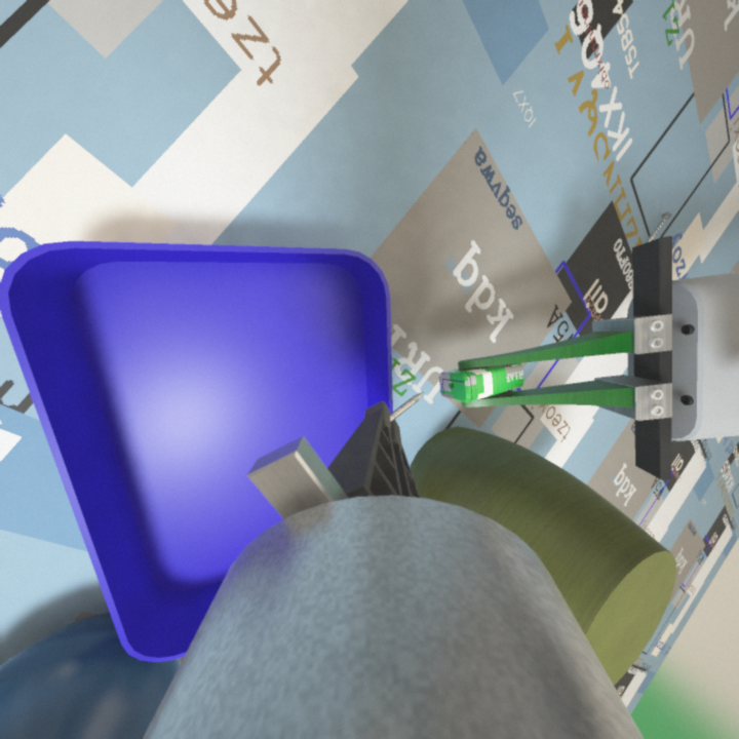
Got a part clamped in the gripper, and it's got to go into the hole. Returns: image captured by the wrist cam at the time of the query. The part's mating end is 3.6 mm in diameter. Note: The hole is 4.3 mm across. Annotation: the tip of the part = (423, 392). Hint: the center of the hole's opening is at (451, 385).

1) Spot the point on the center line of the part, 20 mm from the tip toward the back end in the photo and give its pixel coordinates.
(395, 414)

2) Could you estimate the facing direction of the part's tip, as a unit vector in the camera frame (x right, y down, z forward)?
[0.78, -0.55, 0.29]

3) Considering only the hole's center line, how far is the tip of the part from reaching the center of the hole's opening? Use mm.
14.9 mm

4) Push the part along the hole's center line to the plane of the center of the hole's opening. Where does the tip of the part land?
(445, 386)

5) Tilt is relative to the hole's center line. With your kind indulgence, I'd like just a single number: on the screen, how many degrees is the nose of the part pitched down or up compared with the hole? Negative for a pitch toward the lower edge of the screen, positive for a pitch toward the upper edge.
+23°

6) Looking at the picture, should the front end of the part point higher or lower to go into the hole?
lower

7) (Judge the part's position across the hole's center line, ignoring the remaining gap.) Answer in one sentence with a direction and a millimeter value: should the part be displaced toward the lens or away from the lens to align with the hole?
It should be displaced 4.6 mm toward the lens.

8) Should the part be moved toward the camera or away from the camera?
toward the camera

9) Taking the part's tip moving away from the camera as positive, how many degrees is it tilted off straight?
-9°

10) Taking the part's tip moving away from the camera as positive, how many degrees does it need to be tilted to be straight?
9°
